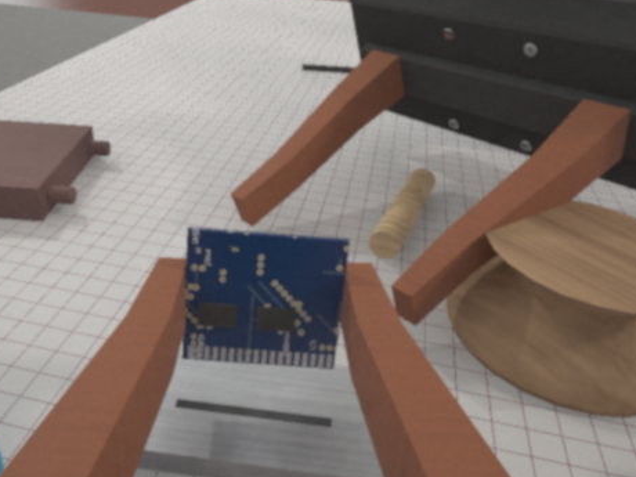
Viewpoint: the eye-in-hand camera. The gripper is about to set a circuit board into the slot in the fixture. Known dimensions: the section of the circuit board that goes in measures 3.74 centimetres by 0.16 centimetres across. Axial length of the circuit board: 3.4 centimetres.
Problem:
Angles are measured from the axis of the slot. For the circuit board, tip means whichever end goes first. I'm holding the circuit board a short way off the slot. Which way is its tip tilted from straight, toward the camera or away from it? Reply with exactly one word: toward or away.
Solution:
toward
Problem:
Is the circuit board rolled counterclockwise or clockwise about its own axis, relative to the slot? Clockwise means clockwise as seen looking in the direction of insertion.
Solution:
Counterclockwise
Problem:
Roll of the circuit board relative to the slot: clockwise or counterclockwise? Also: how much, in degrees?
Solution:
Counterclockwise, 6°
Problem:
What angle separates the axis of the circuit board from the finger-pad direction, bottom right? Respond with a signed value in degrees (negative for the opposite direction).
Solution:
-3
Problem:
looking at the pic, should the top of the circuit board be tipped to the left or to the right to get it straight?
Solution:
left
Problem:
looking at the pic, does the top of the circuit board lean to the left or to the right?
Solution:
right
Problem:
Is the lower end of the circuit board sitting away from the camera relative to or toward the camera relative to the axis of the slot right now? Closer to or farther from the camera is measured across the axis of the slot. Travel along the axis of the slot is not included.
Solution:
Away
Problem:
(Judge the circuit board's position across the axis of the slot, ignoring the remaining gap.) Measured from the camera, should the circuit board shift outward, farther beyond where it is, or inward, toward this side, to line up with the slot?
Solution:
Inward
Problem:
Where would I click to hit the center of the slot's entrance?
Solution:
[253, 412]
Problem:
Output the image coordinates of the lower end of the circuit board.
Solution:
[258, 362]
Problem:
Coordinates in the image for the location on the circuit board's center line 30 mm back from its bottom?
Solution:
[267, 248]
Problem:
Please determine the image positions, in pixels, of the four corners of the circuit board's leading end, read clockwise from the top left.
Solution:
[182, 356], [332, 366], [333, 369], [182, 359]
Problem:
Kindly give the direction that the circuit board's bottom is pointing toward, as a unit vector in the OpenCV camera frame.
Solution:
[-0.08, 0.95, 0.29]
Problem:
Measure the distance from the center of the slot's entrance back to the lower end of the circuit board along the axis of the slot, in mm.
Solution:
9.5 mm
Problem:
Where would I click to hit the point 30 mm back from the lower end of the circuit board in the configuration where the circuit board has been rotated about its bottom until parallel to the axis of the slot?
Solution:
[263, 263]
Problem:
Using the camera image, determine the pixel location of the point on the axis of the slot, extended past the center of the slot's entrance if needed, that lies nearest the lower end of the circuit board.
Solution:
[254, 385]
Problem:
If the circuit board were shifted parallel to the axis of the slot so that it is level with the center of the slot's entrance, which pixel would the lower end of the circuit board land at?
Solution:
[256, 389]
